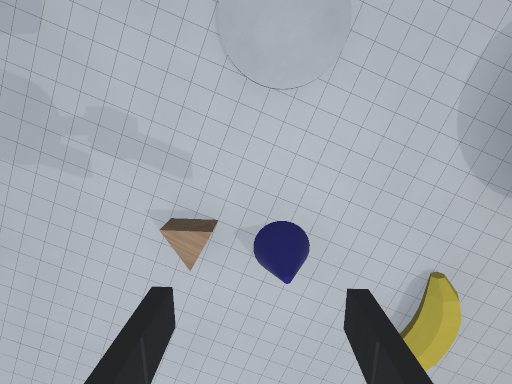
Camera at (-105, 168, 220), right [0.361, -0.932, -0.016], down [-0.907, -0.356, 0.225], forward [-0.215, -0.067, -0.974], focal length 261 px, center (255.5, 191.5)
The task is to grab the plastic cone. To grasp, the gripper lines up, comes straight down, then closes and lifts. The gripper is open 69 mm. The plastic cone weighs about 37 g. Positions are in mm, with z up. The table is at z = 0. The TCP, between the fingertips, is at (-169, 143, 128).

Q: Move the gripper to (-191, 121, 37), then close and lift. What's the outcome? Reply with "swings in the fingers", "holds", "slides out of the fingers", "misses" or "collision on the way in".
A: holds

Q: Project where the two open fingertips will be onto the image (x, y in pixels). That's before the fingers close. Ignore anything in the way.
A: (231, 261) and (321, 262)

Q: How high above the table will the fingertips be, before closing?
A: 37 mm
